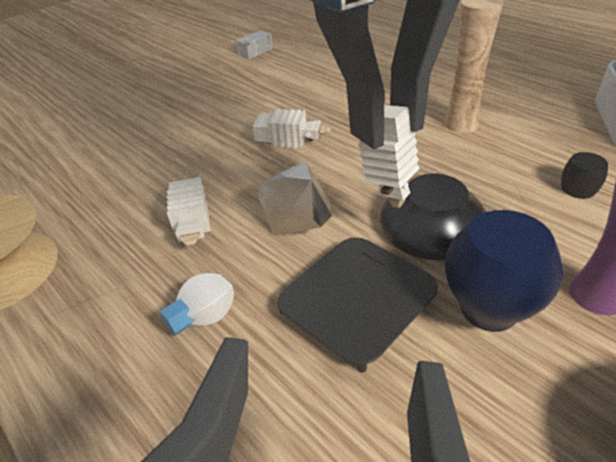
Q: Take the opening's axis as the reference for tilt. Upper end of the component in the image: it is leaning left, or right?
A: left
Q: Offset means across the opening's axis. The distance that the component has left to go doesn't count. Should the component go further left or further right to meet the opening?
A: left
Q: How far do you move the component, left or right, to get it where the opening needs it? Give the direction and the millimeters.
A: 12.8 mm left
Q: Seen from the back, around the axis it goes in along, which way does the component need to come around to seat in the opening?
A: Clockwise
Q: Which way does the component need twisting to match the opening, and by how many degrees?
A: Clockwise, 6°
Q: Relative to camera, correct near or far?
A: Near
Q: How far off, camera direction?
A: 27.8 mm too far from the camera.
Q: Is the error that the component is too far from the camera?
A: Yes
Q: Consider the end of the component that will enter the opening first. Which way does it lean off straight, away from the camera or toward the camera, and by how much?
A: Toward the camera, 6°
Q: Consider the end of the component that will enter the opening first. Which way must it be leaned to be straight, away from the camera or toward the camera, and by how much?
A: Away from the camera, 6°
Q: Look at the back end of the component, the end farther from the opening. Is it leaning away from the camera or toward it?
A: Away
